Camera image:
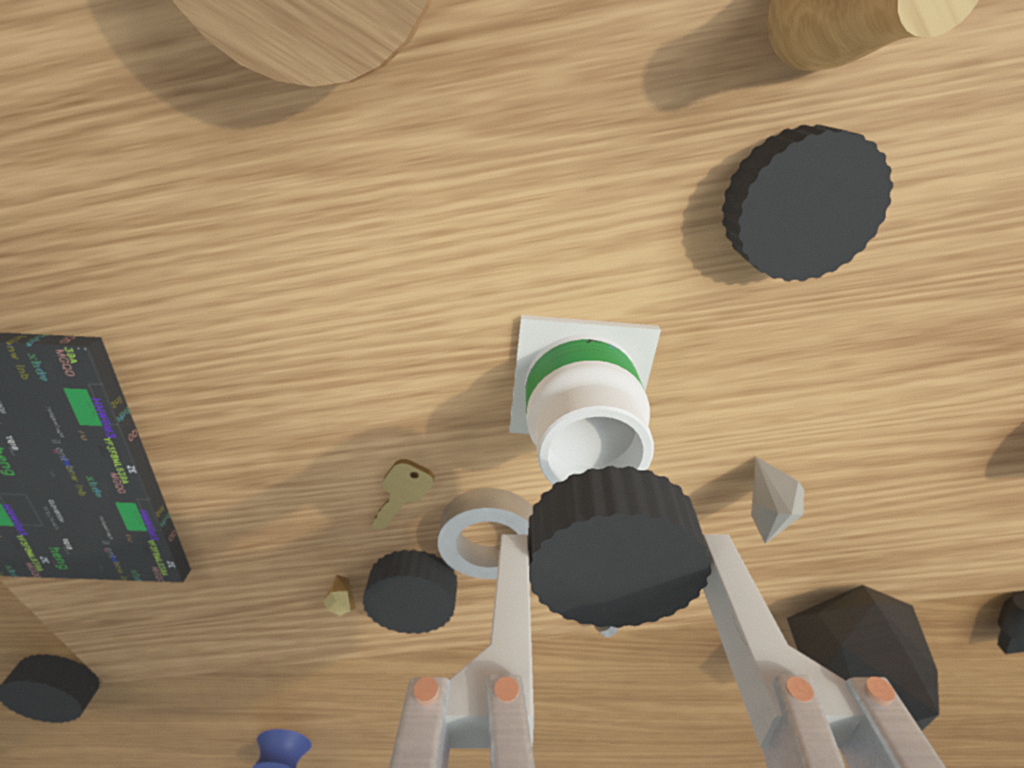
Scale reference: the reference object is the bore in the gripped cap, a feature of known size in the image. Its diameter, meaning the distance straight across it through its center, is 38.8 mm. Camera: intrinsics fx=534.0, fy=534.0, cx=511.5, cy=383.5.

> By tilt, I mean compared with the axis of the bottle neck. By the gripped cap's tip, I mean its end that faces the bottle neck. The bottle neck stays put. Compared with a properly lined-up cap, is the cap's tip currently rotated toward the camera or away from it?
The tip is rotated 2° toward the camera.
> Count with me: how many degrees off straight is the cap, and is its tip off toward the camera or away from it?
2 degrees, toward the camera.
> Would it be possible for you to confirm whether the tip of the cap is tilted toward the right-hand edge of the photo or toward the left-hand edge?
It is tilted toward the right-hand edge.
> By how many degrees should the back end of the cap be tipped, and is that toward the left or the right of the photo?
3°, toward the right.
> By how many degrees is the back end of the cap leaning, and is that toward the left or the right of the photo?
3°, toward the left.
